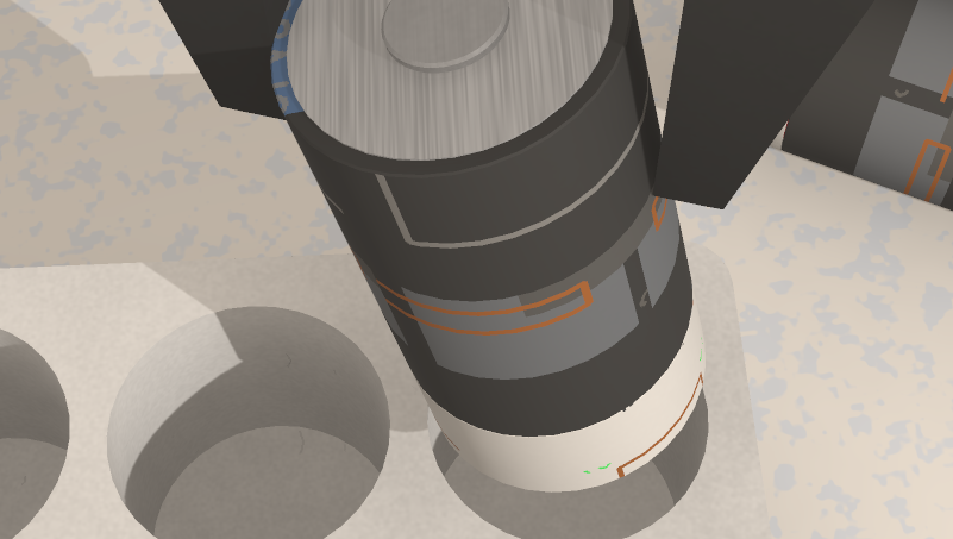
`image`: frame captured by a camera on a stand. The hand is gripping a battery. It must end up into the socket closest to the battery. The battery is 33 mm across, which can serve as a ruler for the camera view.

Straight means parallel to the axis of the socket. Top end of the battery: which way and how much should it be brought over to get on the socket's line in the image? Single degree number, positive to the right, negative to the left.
13.0°

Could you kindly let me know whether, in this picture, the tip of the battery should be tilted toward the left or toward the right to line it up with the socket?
The tip should be tilted toward the left.

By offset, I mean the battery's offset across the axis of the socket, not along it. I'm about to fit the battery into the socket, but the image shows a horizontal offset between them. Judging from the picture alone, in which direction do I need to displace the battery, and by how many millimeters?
Right, 0.9 mm.

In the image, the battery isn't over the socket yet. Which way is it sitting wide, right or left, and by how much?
Left, 0.9 mm

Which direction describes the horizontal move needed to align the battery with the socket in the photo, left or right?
Right

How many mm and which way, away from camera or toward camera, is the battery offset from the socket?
1.4 mm away from the camera.

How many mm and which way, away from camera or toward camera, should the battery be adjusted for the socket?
1.4 mm toward the camera.

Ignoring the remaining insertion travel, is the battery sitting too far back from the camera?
Yes.
